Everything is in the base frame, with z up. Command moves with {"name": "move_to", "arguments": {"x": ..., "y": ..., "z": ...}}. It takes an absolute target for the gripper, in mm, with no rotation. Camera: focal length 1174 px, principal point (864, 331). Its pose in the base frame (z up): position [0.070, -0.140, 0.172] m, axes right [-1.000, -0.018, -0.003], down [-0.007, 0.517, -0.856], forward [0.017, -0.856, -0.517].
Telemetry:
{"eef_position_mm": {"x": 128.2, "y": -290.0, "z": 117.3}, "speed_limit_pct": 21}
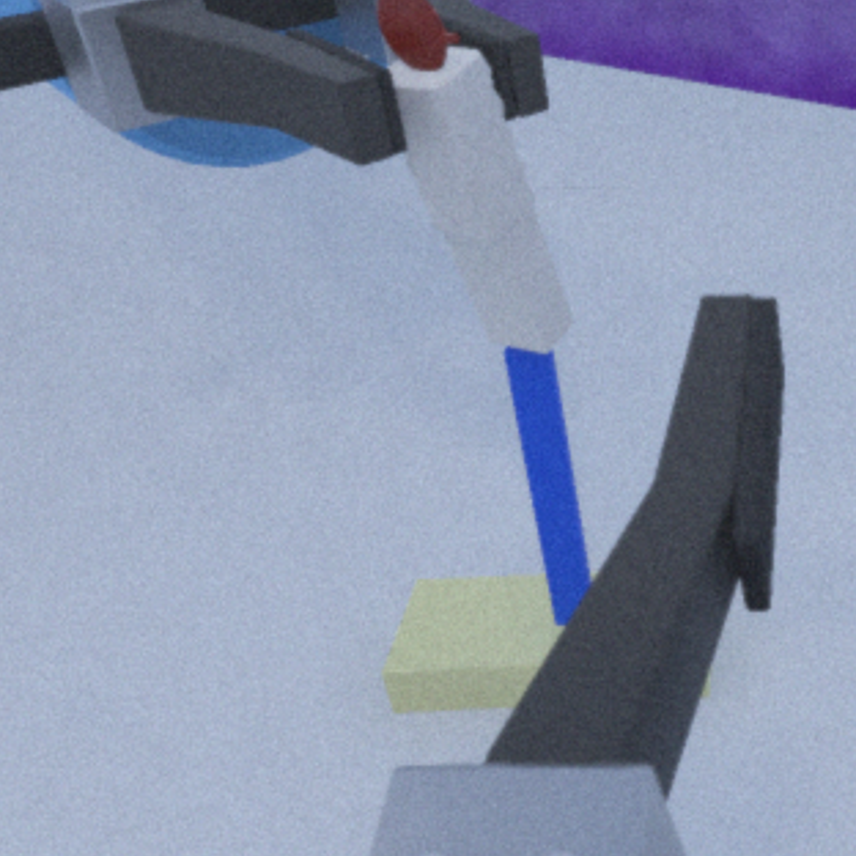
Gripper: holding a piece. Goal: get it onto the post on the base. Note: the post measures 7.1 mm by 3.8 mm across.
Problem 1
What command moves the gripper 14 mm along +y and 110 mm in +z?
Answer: {"name": "move_to", "arguments": {"x": 128.2, "y": -276.0, "z": 227.3}}
